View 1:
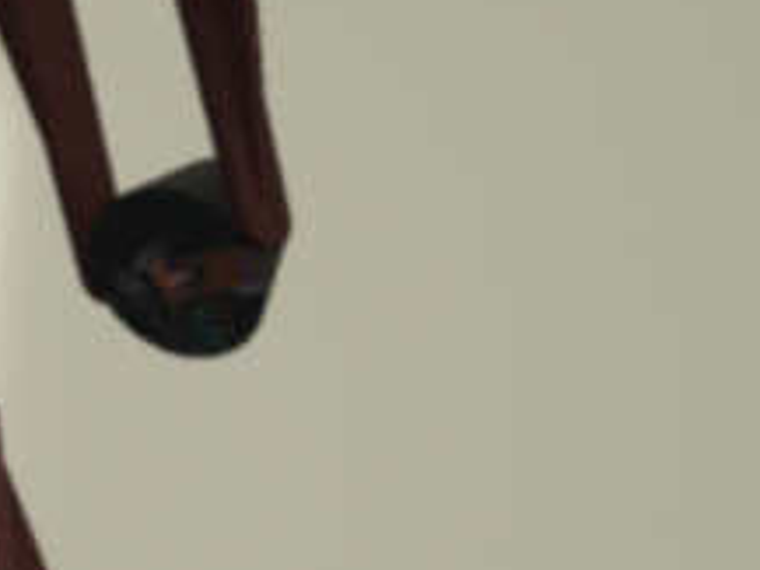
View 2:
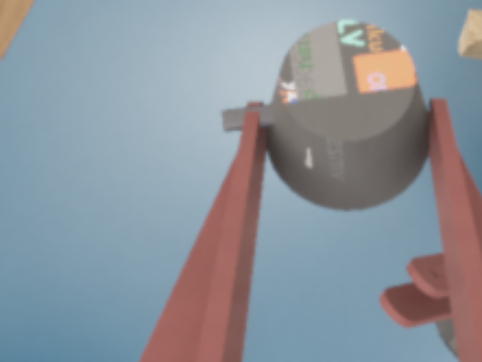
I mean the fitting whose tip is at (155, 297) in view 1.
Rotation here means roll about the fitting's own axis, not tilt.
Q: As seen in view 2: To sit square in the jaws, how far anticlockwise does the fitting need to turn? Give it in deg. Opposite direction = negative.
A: -8
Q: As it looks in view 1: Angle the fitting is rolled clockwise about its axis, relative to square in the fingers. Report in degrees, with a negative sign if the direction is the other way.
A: 8
